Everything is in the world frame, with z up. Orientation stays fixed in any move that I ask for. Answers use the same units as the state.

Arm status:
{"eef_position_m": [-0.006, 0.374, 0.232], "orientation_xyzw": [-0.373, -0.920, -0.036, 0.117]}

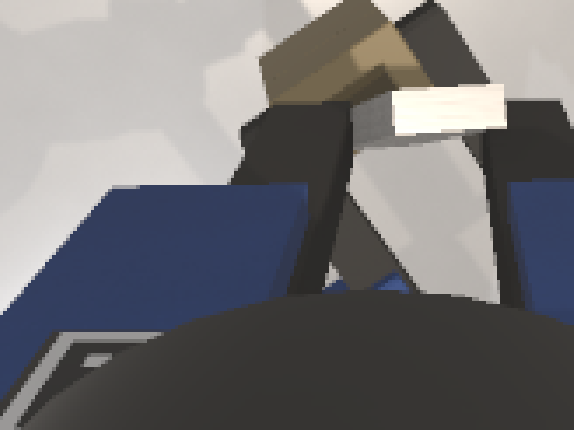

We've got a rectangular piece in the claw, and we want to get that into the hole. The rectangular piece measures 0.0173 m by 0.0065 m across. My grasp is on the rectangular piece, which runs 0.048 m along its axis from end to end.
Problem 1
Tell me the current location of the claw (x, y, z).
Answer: [-0.006, 0.374, 0.232]
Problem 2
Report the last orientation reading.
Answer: [-0.373, -0.920, -0.036, 0.117]
